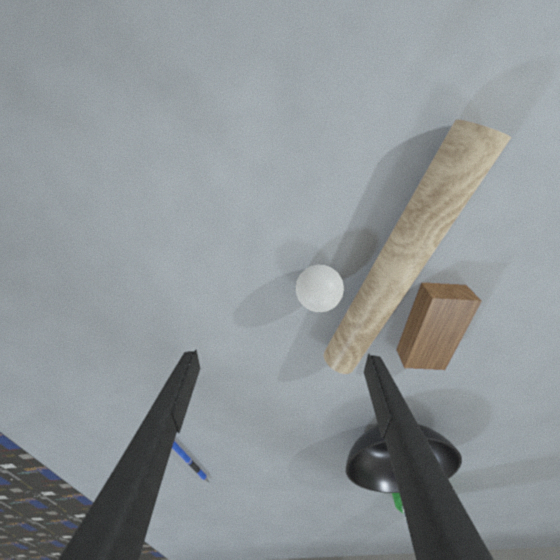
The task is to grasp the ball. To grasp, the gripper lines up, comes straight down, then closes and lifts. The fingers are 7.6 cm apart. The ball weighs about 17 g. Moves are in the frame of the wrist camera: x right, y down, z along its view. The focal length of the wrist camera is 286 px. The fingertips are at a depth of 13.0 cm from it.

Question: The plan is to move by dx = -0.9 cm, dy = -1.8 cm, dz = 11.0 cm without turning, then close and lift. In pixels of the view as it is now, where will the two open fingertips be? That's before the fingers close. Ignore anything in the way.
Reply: [224, 301] and [315, 303]

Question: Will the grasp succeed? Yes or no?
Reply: No

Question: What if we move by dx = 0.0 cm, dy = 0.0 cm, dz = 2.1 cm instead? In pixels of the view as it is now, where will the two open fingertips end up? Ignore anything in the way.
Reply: [210, 347] and [353, 350]

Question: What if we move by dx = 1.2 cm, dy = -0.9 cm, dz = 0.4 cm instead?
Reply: [227, 337] and [389, 340]

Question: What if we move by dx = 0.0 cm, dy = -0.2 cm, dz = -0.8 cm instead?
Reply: [193, 360] and [371, 364]

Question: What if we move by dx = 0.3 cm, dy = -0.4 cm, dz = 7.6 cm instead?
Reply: [233, 324] and [338, 327]

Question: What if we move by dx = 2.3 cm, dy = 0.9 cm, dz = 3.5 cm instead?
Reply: [256, 357] and [387, 360]

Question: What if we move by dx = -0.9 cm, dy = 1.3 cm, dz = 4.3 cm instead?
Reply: [203, 360] and [328, 363]

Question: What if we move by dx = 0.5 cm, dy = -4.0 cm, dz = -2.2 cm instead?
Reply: [194, 269] and [395, 273]

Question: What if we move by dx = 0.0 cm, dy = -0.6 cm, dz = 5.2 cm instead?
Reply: [222, 326] and [340, 329]
